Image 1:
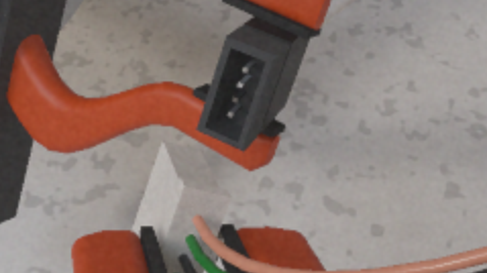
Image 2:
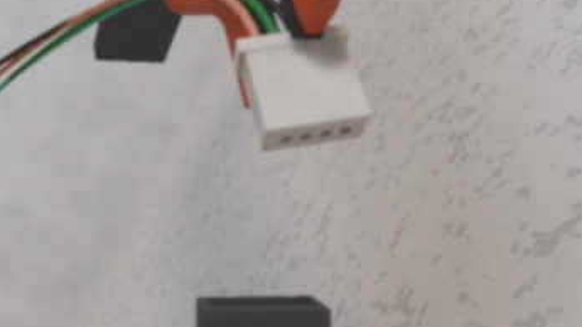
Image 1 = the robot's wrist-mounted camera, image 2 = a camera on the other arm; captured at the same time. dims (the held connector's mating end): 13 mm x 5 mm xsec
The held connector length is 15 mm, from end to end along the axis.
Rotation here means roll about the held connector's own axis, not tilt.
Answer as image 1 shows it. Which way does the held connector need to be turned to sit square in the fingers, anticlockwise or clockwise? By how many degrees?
16 degrees anticlockwise
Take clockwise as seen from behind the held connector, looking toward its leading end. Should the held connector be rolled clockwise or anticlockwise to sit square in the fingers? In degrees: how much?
16 degrees anticlockwise
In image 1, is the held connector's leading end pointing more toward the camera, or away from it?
away
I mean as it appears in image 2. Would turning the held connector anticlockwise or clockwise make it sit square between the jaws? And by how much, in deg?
16 degrees clockwise
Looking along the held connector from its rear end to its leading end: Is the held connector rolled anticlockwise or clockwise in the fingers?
clockwise
